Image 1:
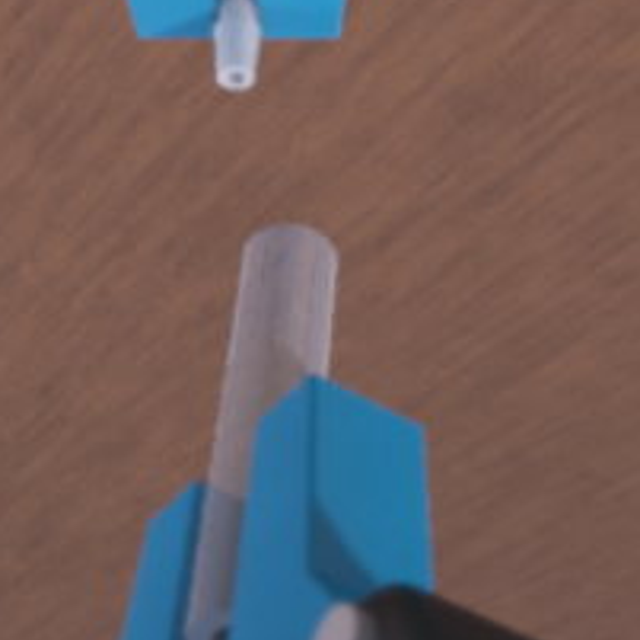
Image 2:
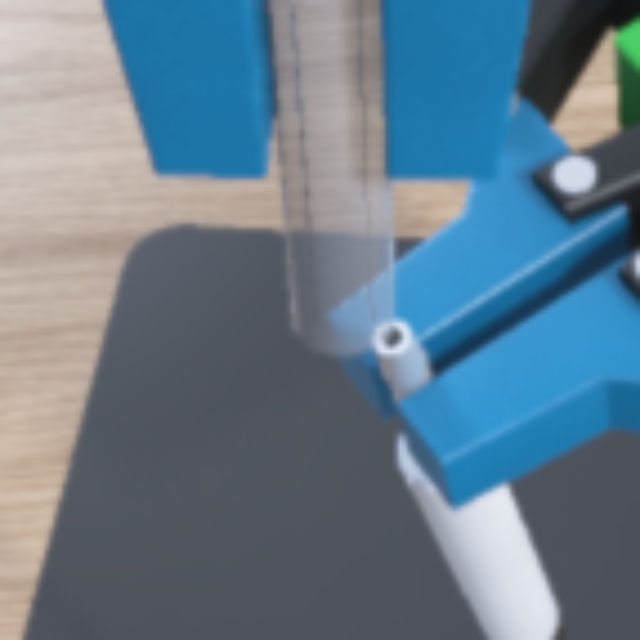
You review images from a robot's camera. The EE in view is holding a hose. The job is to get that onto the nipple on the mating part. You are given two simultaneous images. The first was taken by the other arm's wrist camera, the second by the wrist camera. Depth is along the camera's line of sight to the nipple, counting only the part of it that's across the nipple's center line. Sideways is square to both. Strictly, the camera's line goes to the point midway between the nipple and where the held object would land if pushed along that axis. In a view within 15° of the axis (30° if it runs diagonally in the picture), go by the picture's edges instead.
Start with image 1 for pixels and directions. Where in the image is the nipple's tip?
(235, 78)
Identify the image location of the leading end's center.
(290, 254)
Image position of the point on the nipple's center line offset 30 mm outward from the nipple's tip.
(226, 344)
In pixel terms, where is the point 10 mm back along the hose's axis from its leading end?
(281, 332)
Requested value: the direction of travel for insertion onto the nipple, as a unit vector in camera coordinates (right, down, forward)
[-0.01, -0.80, 0.59]
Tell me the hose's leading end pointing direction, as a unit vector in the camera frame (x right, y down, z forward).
[0.06, -0.62, 0.78]
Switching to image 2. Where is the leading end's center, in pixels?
(343, 318)
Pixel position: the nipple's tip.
(392, 337)
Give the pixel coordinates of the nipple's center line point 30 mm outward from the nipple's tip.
(320, 180)
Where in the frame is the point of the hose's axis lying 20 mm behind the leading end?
(334, 161)
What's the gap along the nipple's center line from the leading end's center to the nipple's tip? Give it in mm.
18 mm
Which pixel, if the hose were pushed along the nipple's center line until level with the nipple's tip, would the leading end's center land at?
(386, 405)
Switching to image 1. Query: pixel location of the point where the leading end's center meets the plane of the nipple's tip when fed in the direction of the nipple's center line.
(291, 102)
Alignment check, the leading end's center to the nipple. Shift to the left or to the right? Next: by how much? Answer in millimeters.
6 mm left
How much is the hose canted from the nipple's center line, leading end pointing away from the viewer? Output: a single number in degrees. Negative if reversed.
15
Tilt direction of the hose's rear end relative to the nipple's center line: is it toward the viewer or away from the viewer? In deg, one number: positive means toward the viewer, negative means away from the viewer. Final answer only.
15
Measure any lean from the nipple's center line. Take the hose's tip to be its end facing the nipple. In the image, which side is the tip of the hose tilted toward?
Right
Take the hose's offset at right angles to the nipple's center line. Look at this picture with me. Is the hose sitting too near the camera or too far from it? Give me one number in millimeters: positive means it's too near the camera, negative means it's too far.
-4 mm
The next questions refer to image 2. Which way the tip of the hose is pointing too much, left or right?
It points too much to the left.
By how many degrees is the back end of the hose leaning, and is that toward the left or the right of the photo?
14°, toward the right.
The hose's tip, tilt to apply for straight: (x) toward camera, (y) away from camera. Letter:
y
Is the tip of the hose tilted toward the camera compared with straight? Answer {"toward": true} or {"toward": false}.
{"toward": true}
